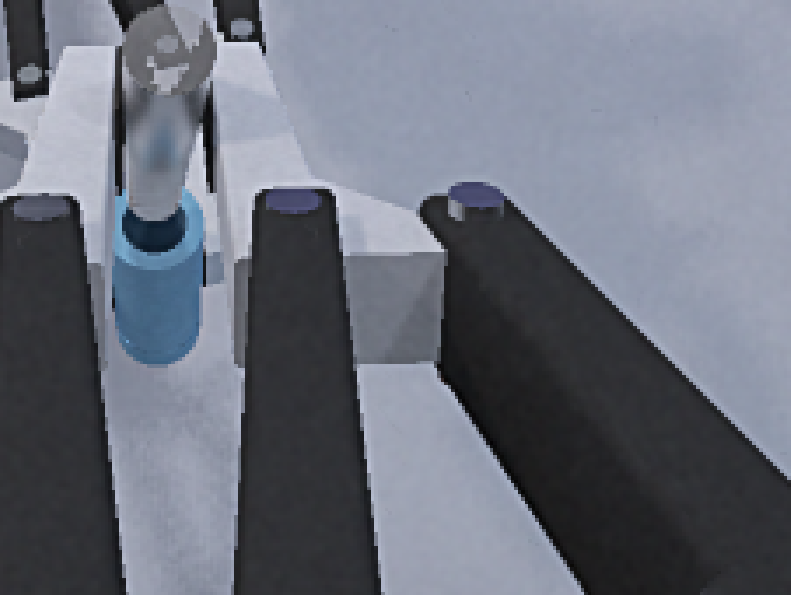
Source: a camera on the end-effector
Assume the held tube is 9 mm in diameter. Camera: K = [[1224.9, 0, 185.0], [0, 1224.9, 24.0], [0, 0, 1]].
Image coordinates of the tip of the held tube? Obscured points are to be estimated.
(154, 193)
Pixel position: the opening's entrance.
(154, 223)
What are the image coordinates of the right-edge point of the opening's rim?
(187, 221)
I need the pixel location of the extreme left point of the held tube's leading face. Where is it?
(128, 194)
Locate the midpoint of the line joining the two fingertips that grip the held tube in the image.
(162, 85)
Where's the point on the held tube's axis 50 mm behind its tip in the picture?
(162, 120)
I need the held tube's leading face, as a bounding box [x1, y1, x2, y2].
[128, 168, 179, 218]
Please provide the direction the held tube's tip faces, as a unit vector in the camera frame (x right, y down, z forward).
[-0.04, 0.30, 0.95]
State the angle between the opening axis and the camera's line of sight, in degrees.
26°
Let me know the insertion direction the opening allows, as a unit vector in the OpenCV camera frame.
[-0.01, 0.57, 0.82]
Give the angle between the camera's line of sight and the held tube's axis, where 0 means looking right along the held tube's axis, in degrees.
10°
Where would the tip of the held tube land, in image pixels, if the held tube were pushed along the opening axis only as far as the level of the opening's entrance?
(154, 214)
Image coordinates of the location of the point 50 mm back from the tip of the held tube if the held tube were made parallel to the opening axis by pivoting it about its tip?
(147, 6)
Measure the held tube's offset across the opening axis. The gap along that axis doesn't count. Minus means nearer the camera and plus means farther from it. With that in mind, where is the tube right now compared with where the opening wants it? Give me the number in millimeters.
+1.5 mm
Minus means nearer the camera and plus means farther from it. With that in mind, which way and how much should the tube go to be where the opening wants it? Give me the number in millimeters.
-1.5 mm
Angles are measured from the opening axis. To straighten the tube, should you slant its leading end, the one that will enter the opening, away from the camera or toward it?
toward
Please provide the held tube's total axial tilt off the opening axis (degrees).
17°
